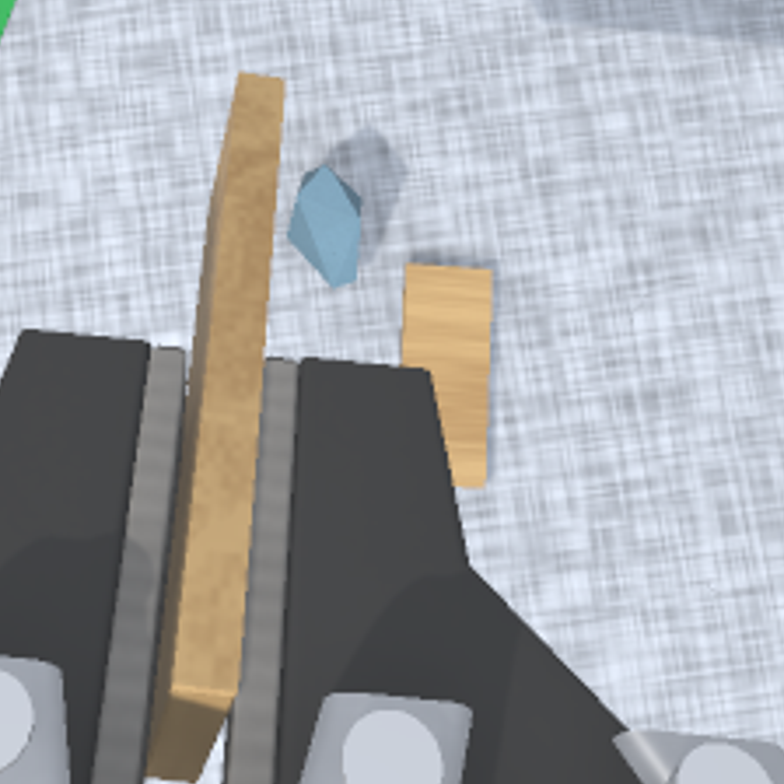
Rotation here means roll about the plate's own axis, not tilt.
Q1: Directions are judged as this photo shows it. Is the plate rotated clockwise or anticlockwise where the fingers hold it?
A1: clockwise
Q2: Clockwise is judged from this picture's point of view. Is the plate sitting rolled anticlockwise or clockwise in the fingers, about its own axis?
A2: clockwise
